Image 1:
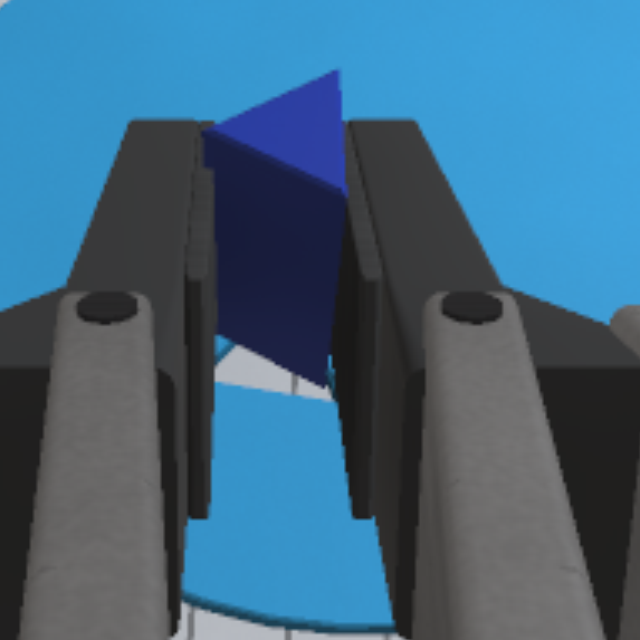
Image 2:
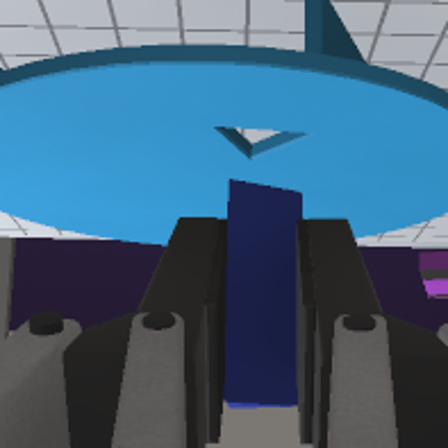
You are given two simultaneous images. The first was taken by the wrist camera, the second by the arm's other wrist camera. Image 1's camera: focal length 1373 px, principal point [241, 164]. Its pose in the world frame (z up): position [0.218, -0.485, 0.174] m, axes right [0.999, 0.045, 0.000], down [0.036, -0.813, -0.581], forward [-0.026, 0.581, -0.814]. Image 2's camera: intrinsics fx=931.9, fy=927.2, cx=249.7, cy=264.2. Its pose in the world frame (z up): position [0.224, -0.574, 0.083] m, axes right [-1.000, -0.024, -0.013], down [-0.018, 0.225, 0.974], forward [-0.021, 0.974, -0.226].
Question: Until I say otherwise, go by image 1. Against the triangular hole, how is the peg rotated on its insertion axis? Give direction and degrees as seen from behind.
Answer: Clockwise 20°
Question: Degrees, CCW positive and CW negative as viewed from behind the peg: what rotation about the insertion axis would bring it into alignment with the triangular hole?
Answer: 20°
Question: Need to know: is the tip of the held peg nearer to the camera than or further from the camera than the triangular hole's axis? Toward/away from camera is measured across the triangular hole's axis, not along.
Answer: nearer
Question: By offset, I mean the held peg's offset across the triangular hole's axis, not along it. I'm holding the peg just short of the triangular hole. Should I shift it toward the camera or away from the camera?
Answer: I should shift it away from the camera.
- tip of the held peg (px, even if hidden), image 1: [285, 332]
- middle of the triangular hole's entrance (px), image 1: [273, 350]
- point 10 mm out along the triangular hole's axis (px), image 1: [275, 312]
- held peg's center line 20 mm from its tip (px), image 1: [289, 242]
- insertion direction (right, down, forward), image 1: [0.00, 0.58, 0.81]
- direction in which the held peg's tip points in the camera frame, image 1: [0.00, 0.58, 0.81]
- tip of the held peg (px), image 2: [254, 190]
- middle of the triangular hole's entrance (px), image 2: [260, 140]
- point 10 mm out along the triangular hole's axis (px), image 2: [260, 189]
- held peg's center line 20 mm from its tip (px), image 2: [252, 294]
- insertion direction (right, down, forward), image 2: [0.01, -0.97, 0.23]
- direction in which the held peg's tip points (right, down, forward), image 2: [0.01, -0.97, 0.23]
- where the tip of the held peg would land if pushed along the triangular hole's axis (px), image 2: [254, 134]
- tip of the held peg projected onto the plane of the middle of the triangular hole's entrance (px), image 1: [282, 375]
